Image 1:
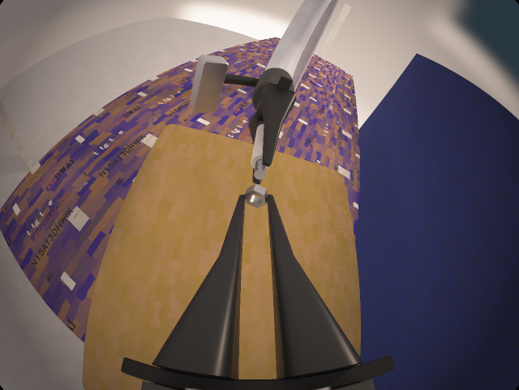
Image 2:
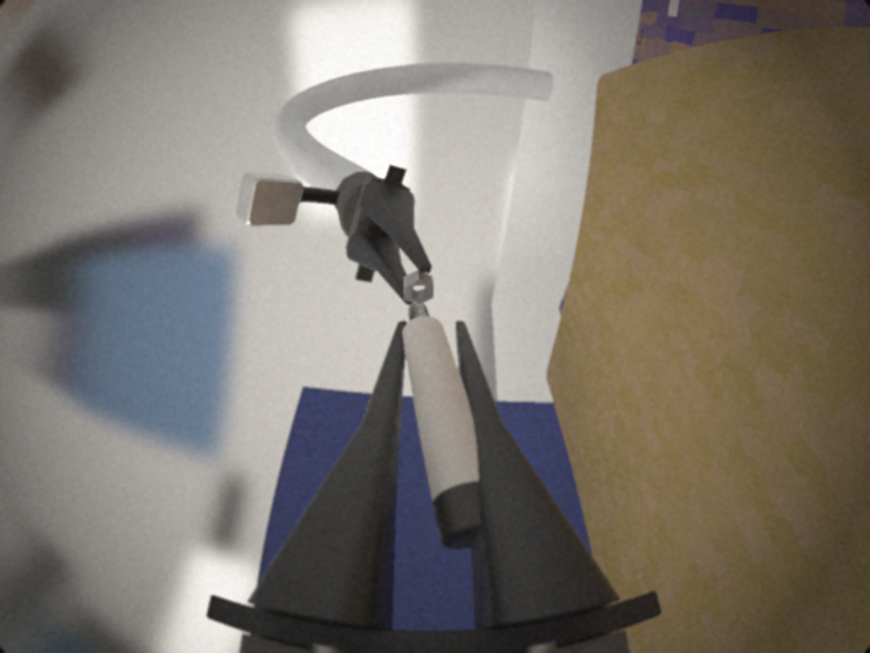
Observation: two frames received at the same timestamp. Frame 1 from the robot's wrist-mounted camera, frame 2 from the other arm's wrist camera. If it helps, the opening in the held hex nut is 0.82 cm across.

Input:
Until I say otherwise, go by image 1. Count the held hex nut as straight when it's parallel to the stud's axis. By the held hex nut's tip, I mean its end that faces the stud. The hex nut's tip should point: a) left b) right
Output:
a
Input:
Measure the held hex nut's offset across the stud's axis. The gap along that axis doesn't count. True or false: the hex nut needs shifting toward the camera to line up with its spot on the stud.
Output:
True
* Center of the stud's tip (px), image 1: (259, 175)
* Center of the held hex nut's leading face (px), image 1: (257, 192)
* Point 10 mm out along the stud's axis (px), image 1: (258, 184)
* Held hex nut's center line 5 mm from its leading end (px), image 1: (255, 197)
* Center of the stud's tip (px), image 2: (417, 310)
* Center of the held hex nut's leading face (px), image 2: (419, 292)
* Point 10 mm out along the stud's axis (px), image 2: (414, 297)
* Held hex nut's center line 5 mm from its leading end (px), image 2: (418, 285)
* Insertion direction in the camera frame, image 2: [0.18, 0.57, -0.80]
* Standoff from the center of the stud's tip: 15.1 mm
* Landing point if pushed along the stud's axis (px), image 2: (424, 311)
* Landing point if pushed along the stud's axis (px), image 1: (259, 178)
